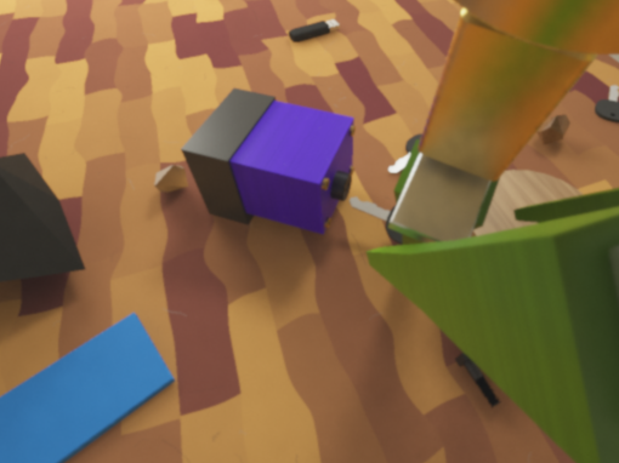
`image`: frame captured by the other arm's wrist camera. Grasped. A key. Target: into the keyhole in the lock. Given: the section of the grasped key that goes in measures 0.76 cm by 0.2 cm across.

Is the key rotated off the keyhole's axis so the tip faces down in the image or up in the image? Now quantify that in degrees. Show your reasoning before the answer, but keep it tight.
Tip at [350, 199]
20 mm back along its center line: [380, 212]
If it were straight, that would be at [381, 208]
The difference has a component of 4.6 px down in the image
At about 1.65 px/mm, that's 4.6 / 1.65 = 2.8 mm
Its back end leans asin(2.8 / 20) = 8° that way, so its tip points up in the image
Answer: Up, 8 degrees

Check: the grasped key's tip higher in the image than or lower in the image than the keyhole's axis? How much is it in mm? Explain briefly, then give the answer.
Tip at [350, 199], keyhole at [347, 187]
Gap along the axis ≈ 1.6 mm
Pushed straight in, it lands at [347, 199]
Its miss has a component of 11.3 px down in the image
Scale that way ≈ 1.66 px/mm
Offset = 11.3 / 1.66 = 6.8 mm
Answer: Lower, 6.8 mm

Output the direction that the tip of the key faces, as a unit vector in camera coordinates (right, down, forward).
[-0.91, -0.39, 0.15]
